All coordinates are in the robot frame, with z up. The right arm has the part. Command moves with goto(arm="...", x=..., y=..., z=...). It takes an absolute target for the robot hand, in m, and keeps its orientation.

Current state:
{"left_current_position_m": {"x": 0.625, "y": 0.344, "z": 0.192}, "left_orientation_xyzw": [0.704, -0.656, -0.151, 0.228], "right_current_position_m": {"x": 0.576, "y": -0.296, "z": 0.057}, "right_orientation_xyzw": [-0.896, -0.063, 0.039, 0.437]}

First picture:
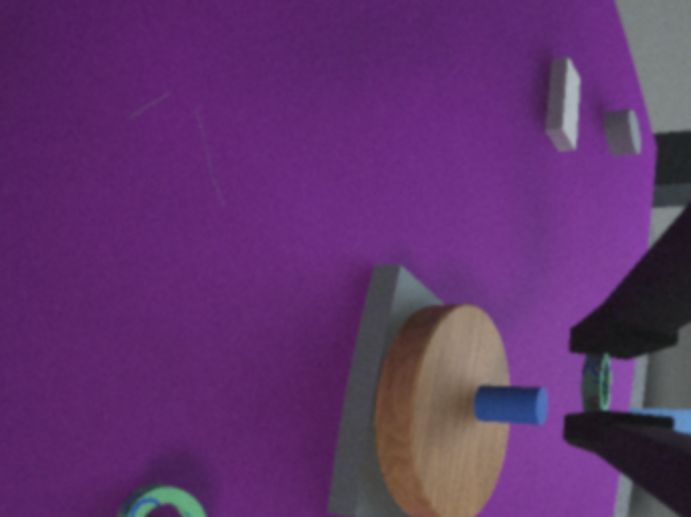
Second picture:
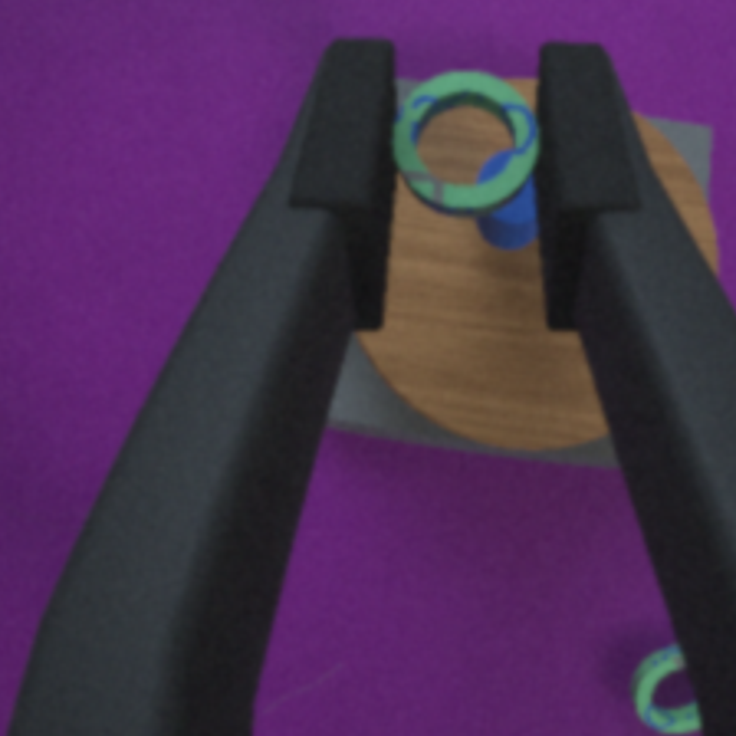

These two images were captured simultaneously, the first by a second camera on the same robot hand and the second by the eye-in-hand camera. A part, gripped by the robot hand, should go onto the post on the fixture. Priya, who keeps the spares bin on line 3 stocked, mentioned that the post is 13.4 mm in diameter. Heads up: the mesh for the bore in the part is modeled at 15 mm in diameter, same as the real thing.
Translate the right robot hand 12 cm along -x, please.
goto(arm="right", x=0.456, y=-0.296, z=0.057)
